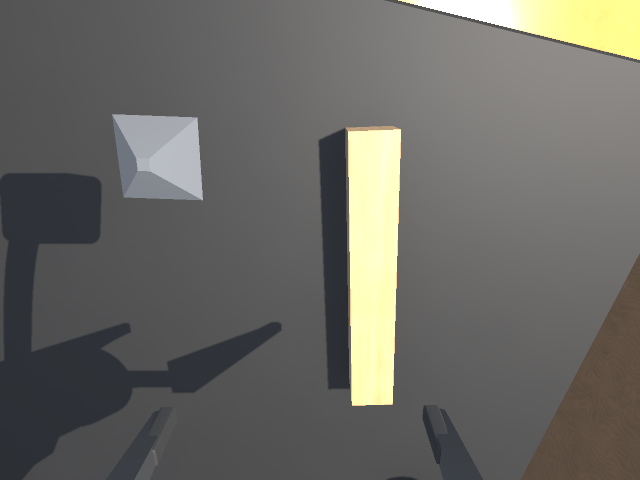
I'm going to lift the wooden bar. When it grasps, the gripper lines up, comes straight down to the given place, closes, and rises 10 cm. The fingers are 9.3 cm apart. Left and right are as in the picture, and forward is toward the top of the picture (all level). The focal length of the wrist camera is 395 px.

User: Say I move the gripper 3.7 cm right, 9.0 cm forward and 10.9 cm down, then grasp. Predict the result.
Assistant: It's held firmly, and lifts cleanly.

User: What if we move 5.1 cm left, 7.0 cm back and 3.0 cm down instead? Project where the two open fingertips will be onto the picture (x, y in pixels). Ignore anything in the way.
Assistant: [115, 476] and [297, 475]

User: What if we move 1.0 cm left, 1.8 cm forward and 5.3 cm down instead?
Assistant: [190, 302] and [380, 300]

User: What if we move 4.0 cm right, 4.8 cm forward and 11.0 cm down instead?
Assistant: [296, 212] and [452, 210]

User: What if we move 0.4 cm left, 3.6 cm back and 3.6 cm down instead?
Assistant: [201, 417] and [389, 415]
